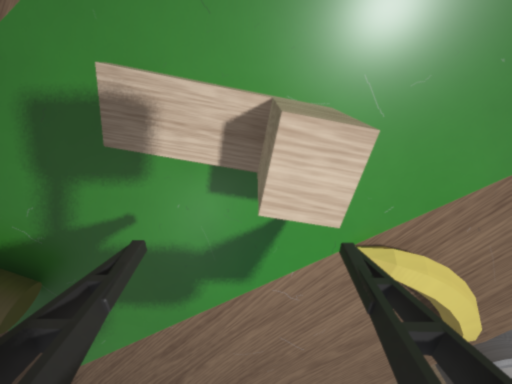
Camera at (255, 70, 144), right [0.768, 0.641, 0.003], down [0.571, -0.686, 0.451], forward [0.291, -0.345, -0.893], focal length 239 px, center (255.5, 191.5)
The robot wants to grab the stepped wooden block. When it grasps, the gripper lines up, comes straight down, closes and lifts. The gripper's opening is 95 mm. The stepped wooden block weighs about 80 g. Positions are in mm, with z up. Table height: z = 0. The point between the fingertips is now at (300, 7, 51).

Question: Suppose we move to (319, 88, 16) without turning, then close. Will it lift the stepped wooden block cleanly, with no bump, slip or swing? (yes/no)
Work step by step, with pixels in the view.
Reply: Open fingertips: (279, 128) and (457, 131)
Their height above the table: 16 mm
Way in: a finger hits the stepped wooden block at (288, 145).
Answer: no

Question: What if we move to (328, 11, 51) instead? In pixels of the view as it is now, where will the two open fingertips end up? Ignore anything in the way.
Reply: (199, 268) and (380, 270)

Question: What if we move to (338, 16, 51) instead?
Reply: (220, 271) and (400, 273)

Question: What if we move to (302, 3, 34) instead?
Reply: (158, 231) and (326, 233)
